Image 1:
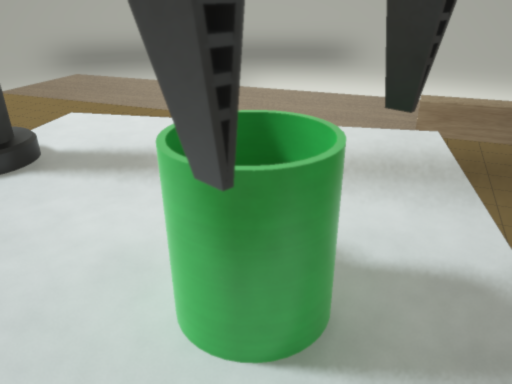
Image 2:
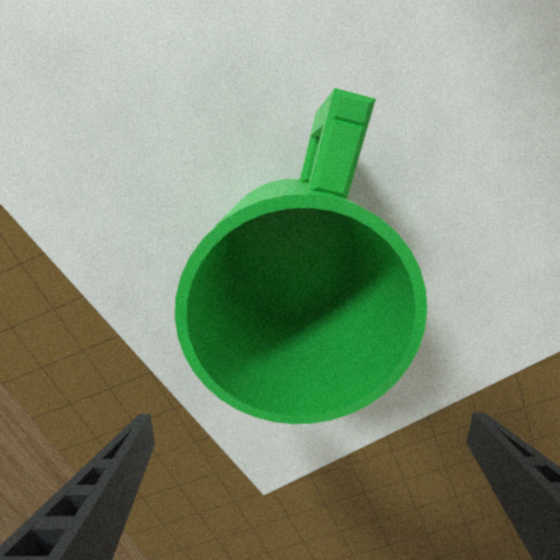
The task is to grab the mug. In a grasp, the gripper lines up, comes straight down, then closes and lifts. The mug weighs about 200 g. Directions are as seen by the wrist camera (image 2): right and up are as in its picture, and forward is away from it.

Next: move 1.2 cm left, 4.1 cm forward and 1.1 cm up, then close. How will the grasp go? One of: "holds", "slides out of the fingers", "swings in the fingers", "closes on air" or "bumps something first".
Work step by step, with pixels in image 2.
Open fingertips: (161, 362) and (390, 361)
Their height above the table: 4.8 cm
Way in: clear.
The fingers overlap it by 3.7 cm from their tips.
They meet a corner or a slope.
That's too steep for friction to hold.
Answer: slides out of the fingers

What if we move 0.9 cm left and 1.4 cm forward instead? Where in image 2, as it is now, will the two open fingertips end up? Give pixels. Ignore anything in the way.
(141, 412) and (421, 411)

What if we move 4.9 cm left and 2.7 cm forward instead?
(55, 399) and (307, 397)
